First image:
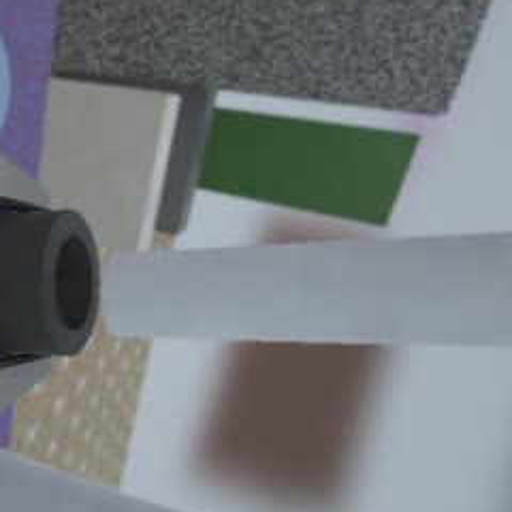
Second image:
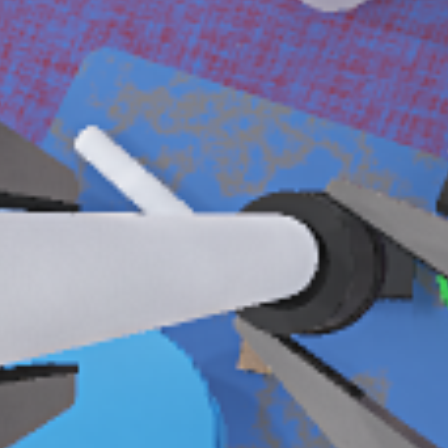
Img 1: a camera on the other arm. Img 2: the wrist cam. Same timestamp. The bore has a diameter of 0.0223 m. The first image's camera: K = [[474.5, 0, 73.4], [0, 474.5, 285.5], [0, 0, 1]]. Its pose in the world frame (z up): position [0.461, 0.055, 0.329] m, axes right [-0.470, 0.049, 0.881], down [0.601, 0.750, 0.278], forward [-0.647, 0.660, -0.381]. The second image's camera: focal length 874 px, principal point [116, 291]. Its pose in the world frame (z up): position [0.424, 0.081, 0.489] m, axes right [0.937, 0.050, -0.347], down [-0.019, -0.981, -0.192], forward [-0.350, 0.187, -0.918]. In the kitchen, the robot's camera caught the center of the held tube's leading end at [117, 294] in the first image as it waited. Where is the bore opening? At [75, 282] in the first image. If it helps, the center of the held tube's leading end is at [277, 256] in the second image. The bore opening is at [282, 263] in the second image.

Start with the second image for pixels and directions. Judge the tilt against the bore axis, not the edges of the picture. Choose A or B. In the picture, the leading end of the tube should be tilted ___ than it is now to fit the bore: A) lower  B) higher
A
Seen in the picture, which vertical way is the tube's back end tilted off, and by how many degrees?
Down, 2°
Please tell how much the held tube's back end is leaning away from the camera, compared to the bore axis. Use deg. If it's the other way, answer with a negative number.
-1
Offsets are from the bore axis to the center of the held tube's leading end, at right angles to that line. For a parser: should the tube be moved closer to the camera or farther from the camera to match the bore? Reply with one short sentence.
It should be moved farther from the camera.
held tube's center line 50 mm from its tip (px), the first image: [383, 291]
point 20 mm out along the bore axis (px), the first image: [160, 282]
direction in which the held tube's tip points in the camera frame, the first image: [-0.90, 0.02, 0.43]
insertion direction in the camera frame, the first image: [-0.92, 0.00, 0.39]
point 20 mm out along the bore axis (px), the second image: [250, 263]
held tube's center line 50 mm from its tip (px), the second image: [182, 267]
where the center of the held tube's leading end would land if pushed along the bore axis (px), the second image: [293, 256]
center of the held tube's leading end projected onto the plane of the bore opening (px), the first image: [73, 294]
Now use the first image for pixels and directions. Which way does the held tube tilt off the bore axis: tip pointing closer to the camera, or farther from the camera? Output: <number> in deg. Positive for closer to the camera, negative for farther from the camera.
-2
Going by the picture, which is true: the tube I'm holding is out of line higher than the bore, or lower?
lower
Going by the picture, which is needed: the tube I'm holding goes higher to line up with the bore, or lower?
higher
